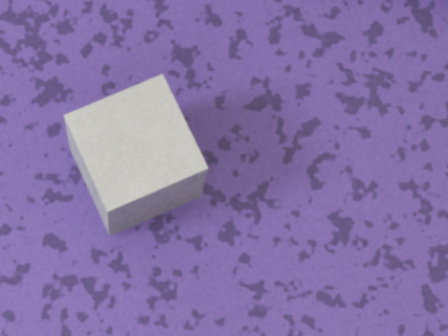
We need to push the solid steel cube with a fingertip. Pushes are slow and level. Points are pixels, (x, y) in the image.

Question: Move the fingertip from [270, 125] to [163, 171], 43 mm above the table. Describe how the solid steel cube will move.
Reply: It slides, and turns clockwise by about 30° (seen from above).
